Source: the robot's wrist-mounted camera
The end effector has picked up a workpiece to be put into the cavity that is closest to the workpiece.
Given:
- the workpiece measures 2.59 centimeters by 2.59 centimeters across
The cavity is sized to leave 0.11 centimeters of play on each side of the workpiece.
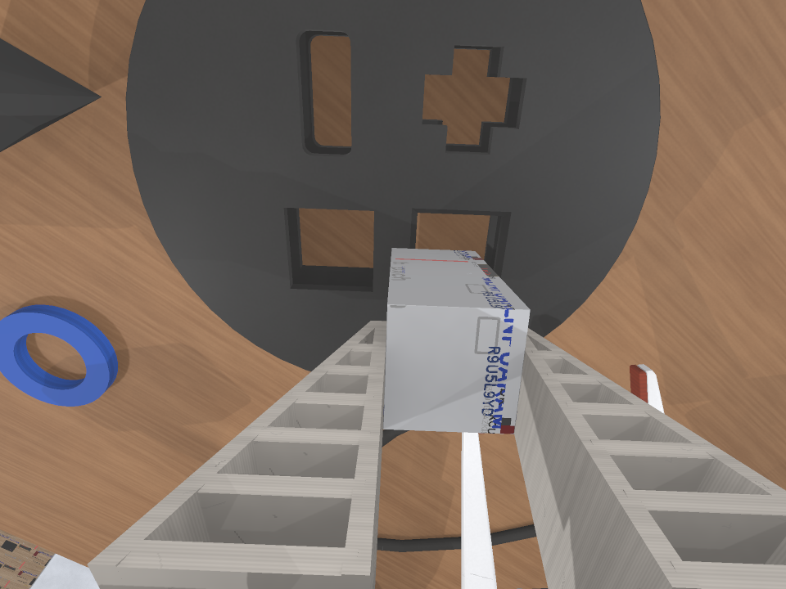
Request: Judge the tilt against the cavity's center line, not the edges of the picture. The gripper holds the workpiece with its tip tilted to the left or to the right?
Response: The tip is tilted to the left.
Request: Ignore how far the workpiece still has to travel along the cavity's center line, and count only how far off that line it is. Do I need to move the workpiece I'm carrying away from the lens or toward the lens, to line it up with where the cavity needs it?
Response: I need to move it toward the lens.
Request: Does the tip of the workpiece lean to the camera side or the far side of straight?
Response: It leans to the far side, by 10°.
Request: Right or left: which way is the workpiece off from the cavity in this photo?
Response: It's off to the left.
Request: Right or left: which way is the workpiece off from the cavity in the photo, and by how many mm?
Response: Left, 10.5 mm
